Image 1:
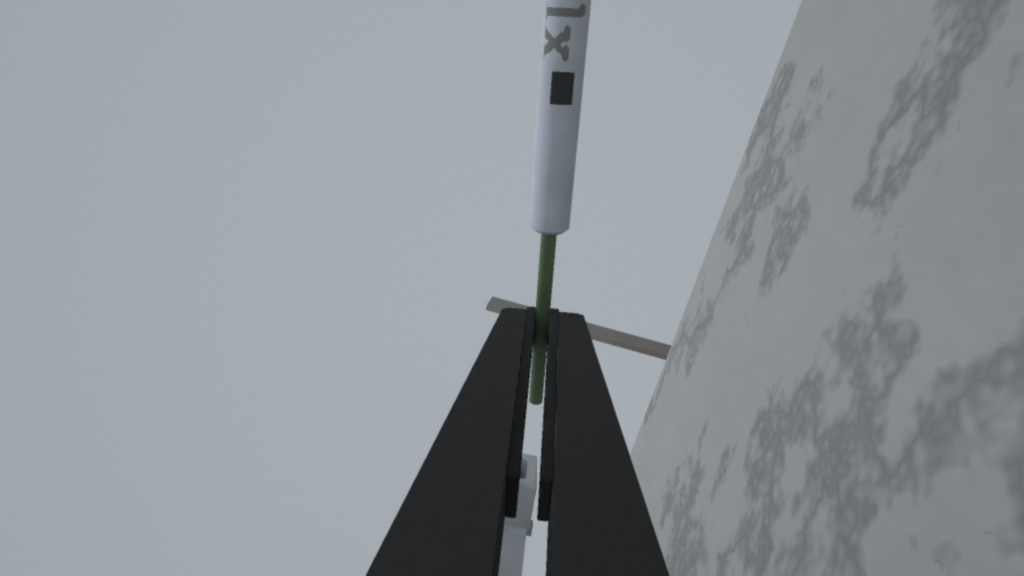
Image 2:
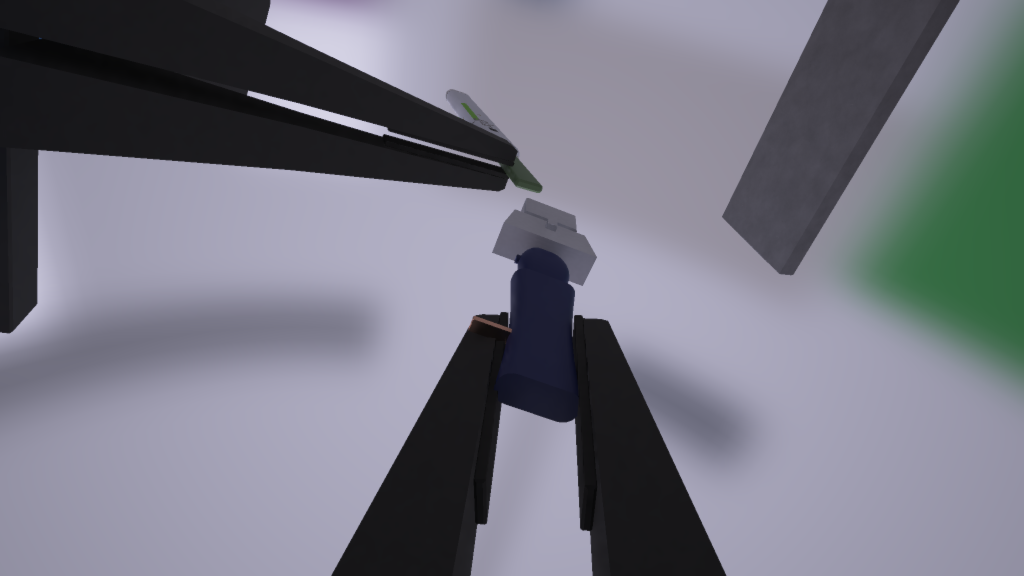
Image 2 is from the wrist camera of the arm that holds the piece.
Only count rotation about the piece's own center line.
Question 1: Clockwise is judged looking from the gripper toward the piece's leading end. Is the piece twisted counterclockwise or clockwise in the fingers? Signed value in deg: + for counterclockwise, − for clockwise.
-20
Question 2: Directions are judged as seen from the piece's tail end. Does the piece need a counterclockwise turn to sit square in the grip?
yes
